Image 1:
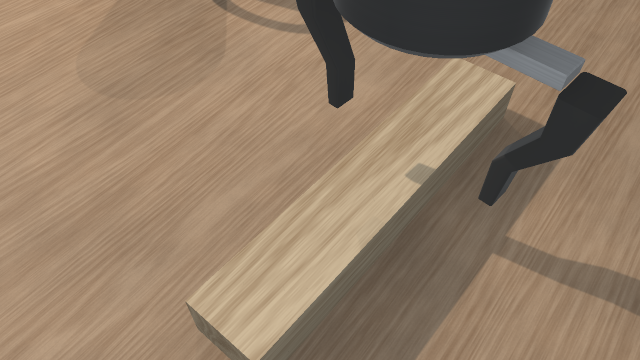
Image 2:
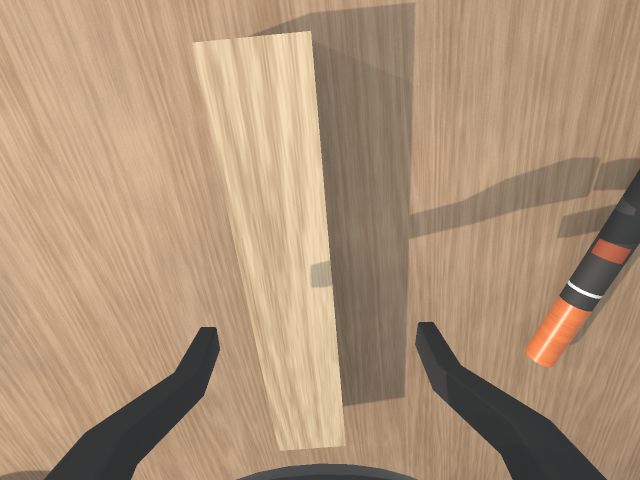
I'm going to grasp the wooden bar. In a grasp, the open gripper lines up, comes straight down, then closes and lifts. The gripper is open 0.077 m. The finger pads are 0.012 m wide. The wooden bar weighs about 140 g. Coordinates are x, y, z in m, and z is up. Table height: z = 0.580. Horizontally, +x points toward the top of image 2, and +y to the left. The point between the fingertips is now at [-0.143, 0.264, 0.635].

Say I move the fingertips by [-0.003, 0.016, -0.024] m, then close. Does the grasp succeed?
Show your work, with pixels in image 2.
Open fingertips: [196, 309] and [366, 305]
Their height above the table: 0.031 m
Way in: clear.
Between the pads: nothing. They close 0.004 m short of it.
Answer: No.

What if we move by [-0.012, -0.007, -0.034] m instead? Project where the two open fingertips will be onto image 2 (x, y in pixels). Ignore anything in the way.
[252, 310] and [408, 306]

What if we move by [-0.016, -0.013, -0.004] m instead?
[257, 360] and [440, 355]
